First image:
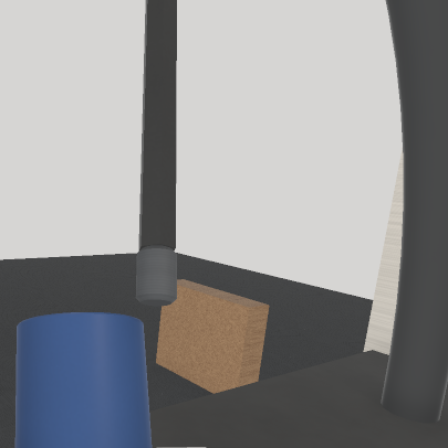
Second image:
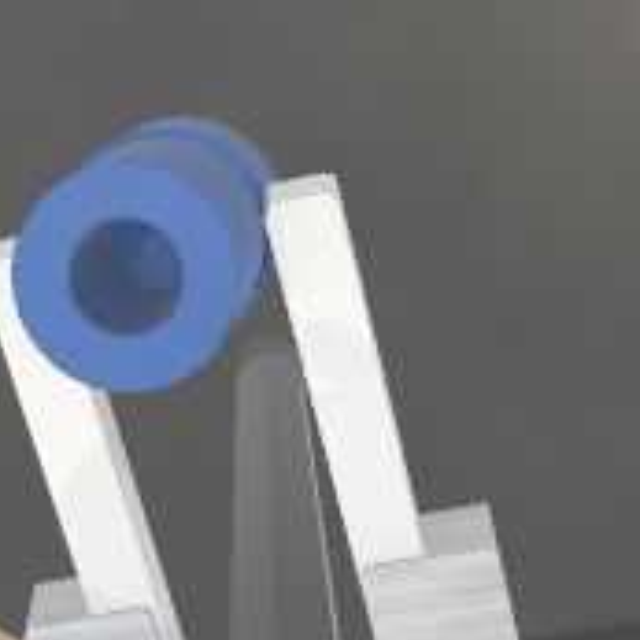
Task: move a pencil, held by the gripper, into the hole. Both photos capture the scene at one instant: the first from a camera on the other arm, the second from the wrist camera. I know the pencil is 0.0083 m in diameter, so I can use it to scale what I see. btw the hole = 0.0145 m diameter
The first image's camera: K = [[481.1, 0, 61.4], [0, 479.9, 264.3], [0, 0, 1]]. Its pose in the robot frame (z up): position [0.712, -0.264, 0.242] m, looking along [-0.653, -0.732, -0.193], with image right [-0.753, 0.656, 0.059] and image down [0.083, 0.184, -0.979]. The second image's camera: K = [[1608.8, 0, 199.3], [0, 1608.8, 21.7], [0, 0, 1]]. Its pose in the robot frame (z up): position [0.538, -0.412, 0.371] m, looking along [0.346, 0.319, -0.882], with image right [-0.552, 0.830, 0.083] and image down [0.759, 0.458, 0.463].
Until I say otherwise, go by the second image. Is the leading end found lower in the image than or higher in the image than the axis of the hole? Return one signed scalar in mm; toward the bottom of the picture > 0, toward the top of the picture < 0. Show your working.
Leading end at x=269, y=368, hole at x=124, y=277
Gap along the axis ≈ 1.6 mm
Pushed straight in, it lands at x=270, y=365
Its miss has a component of 84.5 px toward the bottom of the picture
Scale that way ≈ 8.01 px/mm
Offset = 84.5 / 8.01 = 10.5 mm
Answer: +10.5
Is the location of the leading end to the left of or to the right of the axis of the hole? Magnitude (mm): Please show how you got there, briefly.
Leading end at x=269, y=368, hole at x=124, y=277
Gap along the axis ≈ 1.6 mm
Pushed straight in, it lands at x=270, y=365
Its miss has a component of 145.9 px to the right
Scale that way ≈ 7.96 px/mm
Offset = 145.9 / 7.96 = 18.3 mm
Answer: Right, 18.3 mm
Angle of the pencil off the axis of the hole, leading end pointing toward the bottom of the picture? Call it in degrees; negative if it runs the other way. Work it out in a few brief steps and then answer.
Leading end at x=269, y=368
50 mm back along its center line: x=277, y=493
If it were straight, that would be at x=227, y=489
The difference has a component of 2.5 px toward the bottom of the picture
At about 10.83 px/mm, that's 2.5 / 10.83 = 0.2 mm
Its back end leans asin(0.2 / 50) = 0° that way
Answer: 0
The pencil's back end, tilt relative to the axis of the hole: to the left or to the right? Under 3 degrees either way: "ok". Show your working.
Leading end at x=269, y=368
50 mm back along its center line: x=277, y=493
If it were straight, that would be at x=227, y=489
The difference has a component of 49.3 px to the right
At about 10.83 px/mm, that's 49.3 / 10.83 = 4.6 mm
Its back end leans asin(4.6 / 50) = 5° that way, so its leading end points to the left
Answer: Right
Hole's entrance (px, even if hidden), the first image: x=79, y=325
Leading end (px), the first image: x=155, y=302
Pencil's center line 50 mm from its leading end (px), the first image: x=159, y=94
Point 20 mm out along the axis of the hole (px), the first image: x=77, y=244
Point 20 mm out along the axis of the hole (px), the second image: x=95, y=307
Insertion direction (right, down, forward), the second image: [0.12, -0.01, 0.99]
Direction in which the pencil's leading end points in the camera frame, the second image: [0.03, -0.02, 1.00]
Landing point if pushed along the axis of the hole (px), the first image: x=156, y=310
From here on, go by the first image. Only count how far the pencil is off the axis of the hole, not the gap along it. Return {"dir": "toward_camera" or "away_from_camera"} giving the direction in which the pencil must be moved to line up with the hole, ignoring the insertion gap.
{"dir": "away_from_camera"}
